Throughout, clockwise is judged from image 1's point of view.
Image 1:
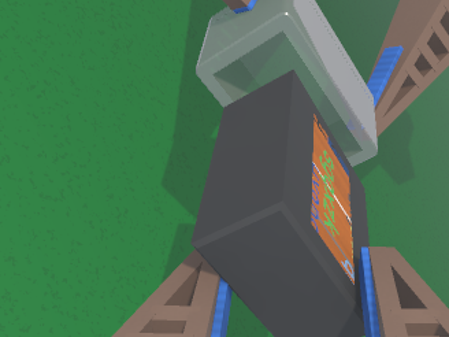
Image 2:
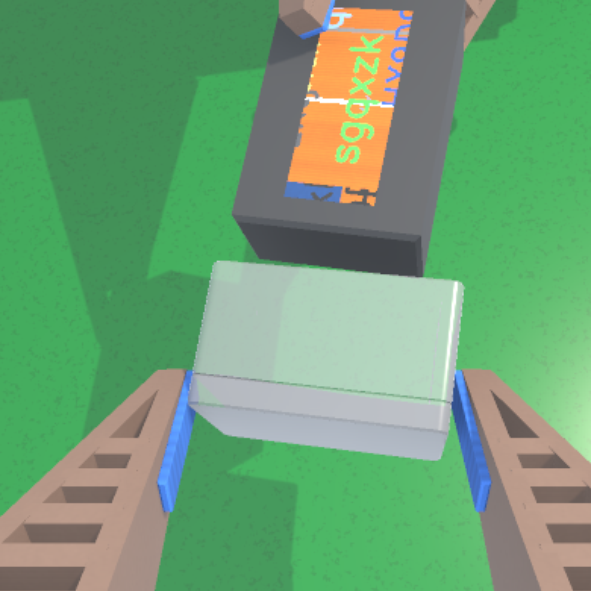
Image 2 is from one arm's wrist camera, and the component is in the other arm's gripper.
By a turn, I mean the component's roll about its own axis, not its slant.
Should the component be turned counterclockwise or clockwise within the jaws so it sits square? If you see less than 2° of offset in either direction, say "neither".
clockwise
